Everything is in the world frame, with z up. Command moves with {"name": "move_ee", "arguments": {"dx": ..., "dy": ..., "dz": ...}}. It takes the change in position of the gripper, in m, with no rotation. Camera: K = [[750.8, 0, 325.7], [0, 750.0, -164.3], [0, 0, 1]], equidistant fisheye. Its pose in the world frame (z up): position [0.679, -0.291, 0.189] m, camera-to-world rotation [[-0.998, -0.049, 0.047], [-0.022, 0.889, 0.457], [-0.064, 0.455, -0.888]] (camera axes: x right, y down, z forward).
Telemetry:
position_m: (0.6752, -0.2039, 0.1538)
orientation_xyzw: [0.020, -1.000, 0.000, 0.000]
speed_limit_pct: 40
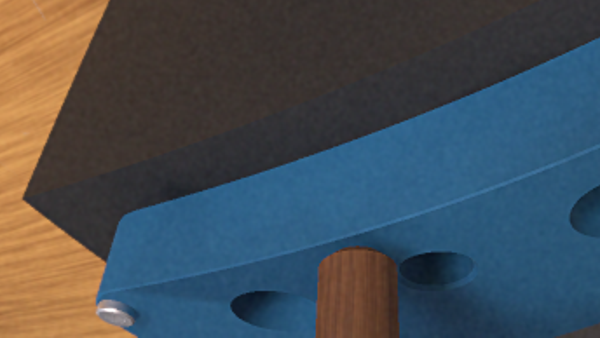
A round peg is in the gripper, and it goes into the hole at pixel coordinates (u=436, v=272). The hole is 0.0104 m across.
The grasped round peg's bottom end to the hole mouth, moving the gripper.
{"name": "move_ee", "arguments": {"dx": -0.0113, "dy": 0.0076, "dz": -0.0027}}
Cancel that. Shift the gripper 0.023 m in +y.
{"name": "move_ee", "arguments": {"dx": 0.0000, "dy": 0.0230, "dz": 0.0000}}
